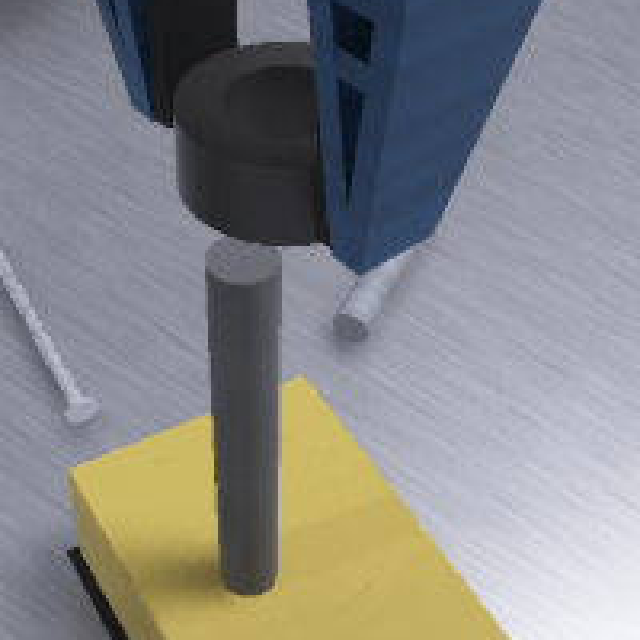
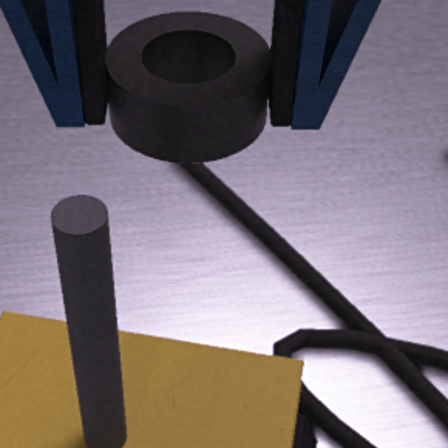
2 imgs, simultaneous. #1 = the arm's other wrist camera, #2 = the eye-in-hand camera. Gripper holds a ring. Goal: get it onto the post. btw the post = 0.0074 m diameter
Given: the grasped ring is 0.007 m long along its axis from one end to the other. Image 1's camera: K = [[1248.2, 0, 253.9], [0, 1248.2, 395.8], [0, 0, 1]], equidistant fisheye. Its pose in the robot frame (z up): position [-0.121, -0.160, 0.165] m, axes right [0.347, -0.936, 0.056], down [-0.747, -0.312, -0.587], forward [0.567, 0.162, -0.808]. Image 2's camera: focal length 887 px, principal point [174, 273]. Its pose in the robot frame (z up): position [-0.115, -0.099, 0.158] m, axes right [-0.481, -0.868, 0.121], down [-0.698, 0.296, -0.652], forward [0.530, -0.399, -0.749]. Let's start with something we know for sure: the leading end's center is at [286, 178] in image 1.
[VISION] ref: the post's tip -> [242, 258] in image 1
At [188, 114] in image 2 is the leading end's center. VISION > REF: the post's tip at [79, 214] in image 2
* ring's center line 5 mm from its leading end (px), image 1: [287, 124]
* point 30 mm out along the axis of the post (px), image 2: [54, 3]
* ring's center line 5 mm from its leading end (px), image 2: [188, 74]
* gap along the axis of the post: 21.0 mm
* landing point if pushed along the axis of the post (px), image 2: [187, 253]
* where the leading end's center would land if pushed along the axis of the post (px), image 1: [283, 371]
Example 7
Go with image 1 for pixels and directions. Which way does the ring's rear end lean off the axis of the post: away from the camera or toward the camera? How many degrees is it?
0.0°
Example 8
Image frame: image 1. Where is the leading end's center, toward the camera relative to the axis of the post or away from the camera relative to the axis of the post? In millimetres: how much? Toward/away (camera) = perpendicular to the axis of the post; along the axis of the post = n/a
toward, 15.1 mm
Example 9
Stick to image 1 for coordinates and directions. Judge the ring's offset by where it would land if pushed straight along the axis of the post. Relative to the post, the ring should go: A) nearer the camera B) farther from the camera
B
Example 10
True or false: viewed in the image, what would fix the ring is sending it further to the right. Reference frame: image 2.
False
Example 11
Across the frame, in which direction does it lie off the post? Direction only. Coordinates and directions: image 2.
right
